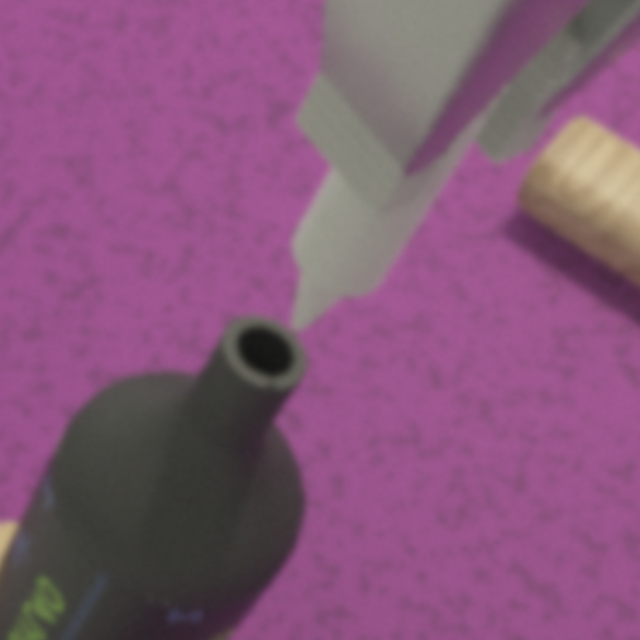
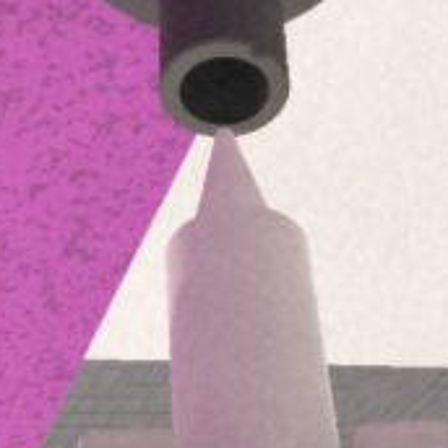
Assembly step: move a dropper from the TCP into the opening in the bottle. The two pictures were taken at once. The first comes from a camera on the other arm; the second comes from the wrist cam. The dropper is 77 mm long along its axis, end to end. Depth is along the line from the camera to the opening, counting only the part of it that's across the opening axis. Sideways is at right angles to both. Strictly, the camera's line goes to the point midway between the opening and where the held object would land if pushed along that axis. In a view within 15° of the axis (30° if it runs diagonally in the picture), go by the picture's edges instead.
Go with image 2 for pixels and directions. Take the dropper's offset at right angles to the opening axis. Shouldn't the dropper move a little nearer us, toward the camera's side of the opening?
No
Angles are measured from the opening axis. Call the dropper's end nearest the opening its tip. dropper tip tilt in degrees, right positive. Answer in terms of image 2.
-3
